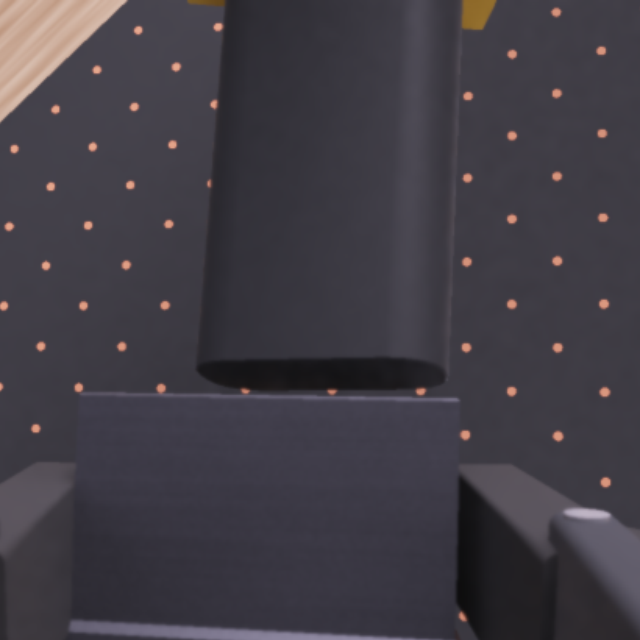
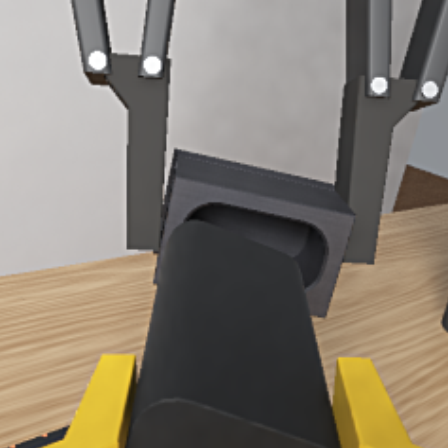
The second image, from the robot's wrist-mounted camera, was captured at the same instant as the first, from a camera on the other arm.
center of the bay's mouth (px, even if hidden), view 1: [279, 409]
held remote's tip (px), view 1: [319, 376]
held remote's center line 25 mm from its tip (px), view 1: [328, 221]
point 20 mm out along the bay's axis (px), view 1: [284, 277]
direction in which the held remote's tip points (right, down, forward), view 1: [-0.07, 0.98, -0.17]
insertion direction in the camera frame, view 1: [-0.04, 1.00, -0.08]
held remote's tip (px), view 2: [232, 266]
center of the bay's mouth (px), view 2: [253, 250]
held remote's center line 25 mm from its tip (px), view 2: [233, 307]
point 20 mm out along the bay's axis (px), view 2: [259, 273]
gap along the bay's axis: 5.7 mm
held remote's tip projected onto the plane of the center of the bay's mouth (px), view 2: [231, 260]
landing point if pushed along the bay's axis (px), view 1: [318, 413]
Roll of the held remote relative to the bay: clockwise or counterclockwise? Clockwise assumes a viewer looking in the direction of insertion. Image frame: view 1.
clockwise
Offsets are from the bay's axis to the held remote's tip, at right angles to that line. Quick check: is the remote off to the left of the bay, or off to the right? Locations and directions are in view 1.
It's off to the right.
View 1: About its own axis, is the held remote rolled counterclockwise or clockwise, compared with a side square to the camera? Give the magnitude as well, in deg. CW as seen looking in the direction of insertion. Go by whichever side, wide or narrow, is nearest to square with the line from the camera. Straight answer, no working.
clockwise, 15°
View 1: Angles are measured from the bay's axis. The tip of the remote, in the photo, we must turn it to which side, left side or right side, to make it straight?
right
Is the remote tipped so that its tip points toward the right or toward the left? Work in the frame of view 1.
Its tip points toward the left.
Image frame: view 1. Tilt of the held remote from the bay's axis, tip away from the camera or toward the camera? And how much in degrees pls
toward, 5°
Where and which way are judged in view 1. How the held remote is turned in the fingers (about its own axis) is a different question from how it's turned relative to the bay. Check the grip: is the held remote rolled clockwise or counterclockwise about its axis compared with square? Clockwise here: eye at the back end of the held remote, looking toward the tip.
clockwise
